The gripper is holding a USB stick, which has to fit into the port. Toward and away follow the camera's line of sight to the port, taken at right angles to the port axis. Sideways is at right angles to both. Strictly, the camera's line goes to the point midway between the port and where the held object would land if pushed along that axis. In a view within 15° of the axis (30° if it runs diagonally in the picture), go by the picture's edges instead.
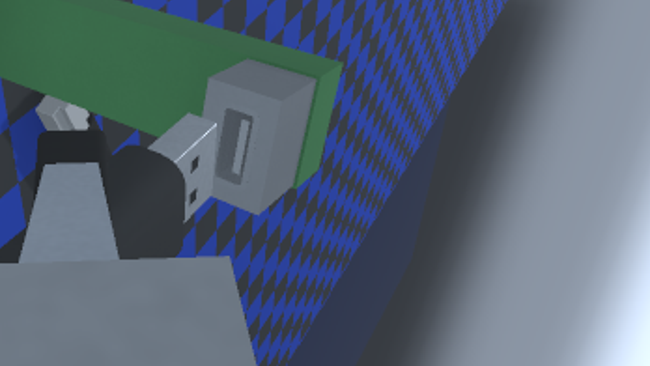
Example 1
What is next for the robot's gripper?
Swing the USB stick's rear end 7.5 degrees toward the top of the picture and 8.8 degrees nearer to the camera, pivoting on its tip. Move the USB stick 2 mm toward the bottom of the picture and 8 mm further from the camera. Then guide it straight in.

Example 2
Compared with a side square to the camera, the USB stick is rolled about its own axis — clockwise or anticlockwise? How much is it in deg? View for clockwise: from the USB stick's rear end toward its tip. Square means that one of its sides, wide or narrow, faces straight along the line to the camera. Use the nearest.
33.5 degrees anticlockwise

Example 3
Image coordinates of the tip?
(200, 154)

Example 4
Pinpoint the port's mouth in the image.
(233, 146)

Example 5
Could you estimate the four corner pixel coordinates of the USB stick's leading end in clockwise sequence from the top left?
(188, 111), (218, 122), (212, 194), (184, 183)

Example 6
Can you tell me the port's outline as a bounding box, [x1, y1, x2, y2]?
[214, 107, 254, 186]

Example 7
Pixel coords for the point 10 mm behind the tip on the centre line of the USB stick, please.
(161, 191)

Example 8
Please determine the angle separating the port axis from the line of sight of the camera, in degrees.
32.4

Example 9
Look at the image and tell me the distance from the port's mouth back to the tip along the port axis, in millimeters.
20
